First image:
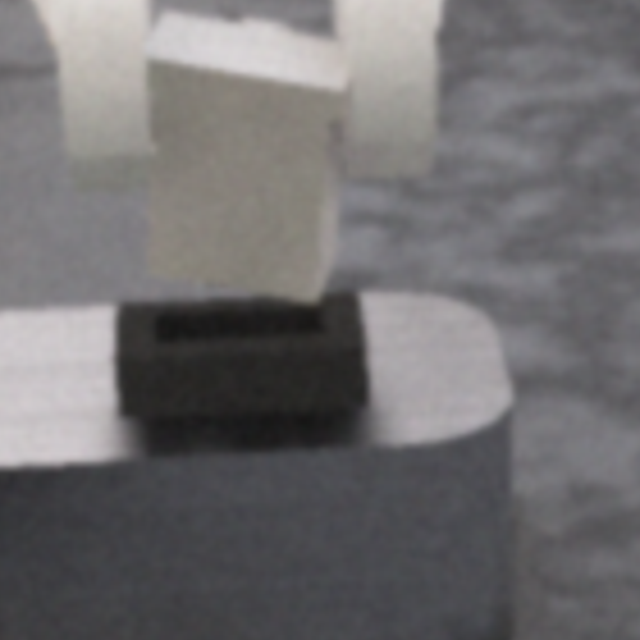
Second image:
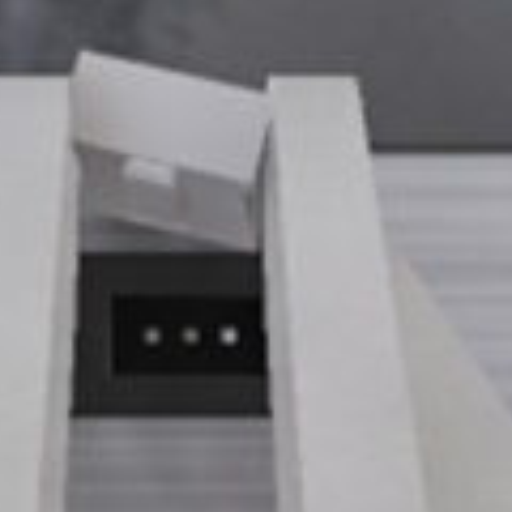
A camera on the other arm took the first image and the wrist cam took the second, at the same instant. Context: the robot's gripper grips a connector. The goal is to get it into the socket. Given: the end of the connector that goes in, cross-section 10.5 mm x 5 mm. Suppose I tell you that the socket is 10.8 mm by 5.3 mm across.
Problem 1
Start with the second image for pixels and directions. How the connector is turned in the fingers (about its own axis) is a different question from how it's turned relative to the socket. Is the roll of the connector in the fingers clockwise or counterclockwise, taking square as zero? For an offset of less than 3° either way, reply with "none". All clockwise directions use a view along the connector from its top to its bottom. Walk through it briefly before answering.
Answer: Across its bottom, its midline runs from [108, 177] to [265, 216]
Square in the fingers, that would run from [104, 199] to [267, 194]
So it's rolled about 16° clockwise
Answer: clockwise

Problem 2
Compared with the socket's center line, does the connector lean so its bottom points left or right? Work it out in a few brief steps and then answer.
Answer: Bottom at [186, 196]
10 mm back along its center line: [172, 143]
If it were straight, that would be at [187, 181]
The difference has a component of 15.1 px left
At about 16.63 px/mm, that's 15.1 / 16.63 = 0.9 mm
Its top leans asin(0.9 / 10) = 5° that way, so its bottom points right
Answer: right

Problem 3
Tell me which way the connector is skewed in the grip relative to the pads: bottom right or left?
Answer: right

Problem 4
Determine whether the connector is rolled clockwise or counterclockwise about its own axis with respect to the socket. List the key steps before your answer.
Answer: Across its bottom, its midline runs from [108, 177] to [265, 216]
Matched to the socket, that would run from [104, 198] to [267, 195]
So it's rolled about 15° clockwise
Answer: clockwise

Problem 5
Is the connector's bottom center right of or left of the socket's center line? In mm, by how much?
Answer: left, 0.4 mm

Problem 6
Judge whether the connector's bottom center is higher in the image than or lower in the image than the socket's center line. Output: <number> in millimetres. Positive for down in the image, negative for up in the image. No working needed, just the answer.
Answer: -8.5

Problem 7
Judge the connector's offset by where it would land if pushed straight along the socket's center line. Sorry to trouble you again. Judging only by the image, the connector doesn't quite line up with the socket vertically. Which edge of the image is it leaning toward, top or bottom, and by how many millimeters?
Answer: Top, 8.5 mm

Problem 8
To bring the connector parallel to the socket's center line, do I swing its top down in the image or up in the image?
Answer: down

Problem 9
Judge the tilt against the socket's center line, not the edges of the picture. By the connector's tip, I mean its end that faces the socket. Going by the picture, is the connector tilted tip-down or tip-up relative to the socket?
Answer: tip-down
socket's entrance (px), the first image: [239, 324]
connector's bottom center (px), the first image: [241, 270]
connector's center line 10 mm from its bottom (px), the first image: [249, 122]
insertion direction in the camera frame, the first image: [0.04, 0.85, 0.52]
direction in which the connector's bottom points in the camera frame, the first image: [-0.07, 0.71, 0.71]
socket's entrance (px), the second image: [191, 334]
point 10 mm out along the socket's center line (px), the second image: [192, 329]
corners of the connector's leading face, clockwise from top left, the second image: [119, 142], [275, 179], [254, 252], [97, 213]
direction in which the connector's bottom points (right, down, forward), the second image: [0.09, 0.45, 0.89]
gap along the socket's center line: 6.4 mm
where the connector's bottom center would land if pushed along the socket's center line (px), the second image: [185, 205]
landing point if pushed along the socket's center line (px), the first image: [247, 370]

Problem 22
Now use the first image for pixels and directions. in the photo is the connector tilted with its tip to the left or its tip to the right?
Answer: left

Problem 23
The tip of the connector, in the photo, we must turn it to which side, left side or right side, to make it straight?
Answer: right

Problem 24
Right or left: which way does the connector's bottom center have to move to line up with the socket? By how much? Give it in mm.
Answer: left, 0.4 mm
